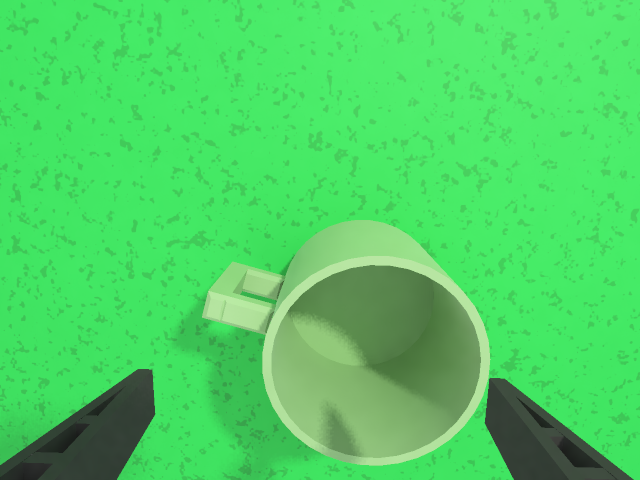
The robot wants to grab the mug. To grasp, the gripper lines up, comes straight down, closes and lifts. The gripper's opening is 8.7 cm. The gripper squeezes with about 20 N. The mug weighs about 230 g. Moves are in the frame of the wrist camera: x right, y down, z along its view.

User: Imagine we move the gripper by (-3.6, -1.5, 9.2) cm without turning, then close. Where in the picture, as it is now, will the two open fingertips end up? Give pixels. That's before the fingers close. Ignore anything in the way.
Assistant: (149, 293) and (335, 297)

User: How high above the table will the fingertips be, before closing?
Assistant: 4.1 cm

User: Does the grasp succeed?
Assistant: Yes

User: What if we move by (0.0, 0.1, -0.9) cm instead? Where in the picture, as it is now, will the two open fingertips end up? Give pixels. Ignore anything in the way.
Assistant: (140, 410) and (500, 419)

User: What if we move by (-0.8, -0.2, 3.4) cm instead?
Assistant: (167, 352) and (424, 359)

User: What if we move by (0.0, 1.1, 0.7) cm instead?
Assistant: (163, 422) and (476, 430)

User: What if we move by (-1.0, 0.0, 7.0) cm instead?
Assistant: (191, 335) and (399, 340)
